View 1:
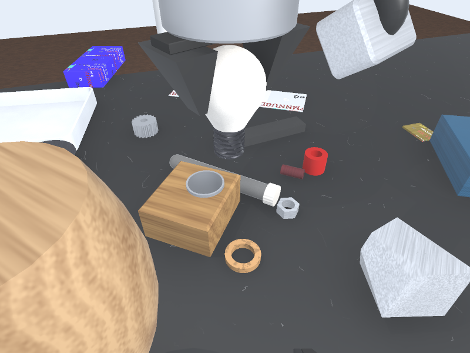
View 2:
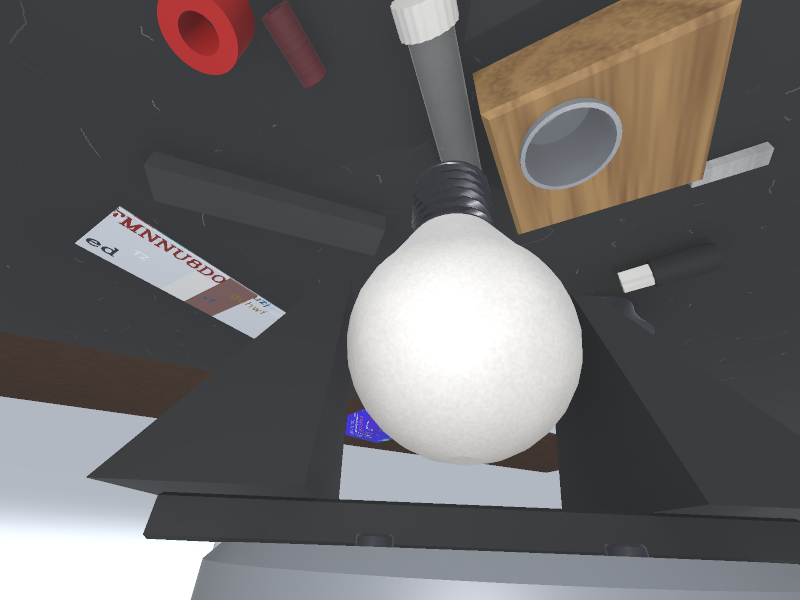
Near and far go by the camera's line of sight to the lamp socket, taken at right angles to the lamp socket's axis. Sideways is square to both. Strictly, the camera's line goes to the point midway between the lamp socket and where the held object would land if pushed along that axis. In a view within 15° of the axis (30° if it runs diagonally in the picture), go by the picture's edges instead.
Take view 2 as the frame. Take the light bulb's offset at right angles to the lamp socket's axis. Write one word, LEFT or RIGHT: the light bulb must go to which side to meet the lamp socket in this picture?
RIGHT
